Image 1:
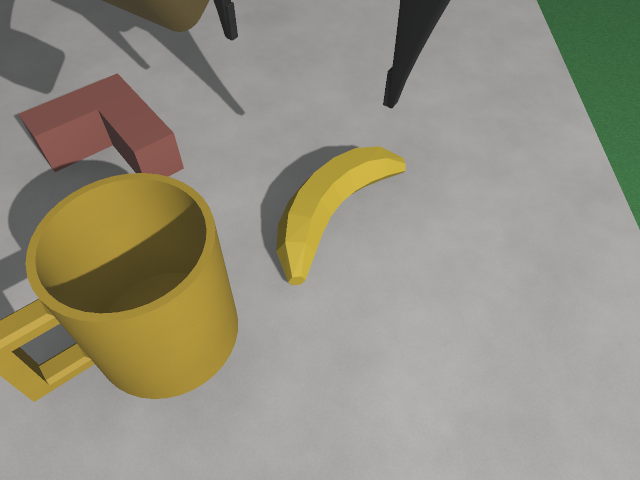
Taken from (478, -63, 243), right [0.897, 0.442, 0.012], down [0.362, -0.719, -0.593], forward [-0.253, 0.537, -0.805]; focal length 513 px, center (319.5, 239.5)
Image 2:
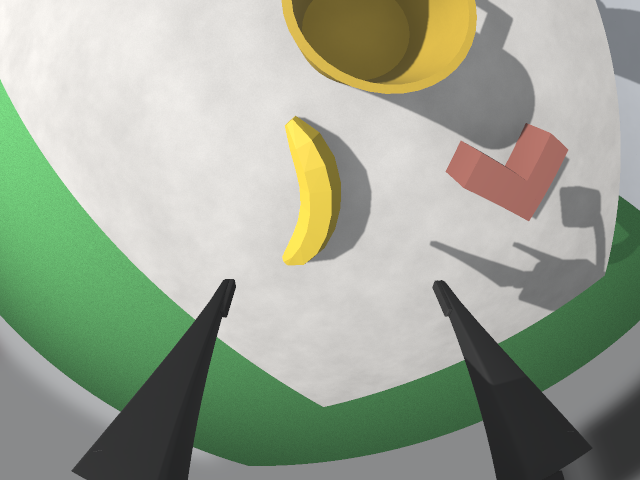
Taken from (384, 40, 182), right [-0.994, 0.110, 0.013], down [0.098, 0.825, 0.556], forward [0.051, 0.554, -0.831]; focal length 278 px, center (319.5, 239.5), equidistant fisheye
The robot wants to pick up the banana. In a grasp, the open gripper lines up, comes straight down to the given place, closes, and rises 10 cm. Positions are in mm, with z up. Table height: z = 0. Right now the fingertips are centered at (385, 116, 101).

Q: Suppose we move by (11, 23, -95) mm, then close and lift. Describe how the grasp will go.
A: It's held firmly, and lifts cleanly.
